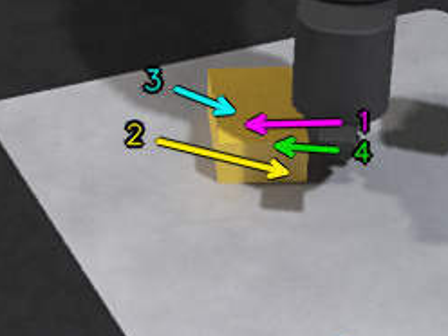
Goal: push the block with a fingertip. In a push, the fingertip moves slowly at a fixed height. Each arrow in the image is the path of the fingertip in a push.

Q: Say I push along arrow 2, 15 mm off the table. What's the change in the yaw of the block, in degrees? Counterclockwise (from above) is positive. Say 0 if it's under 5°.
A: 42
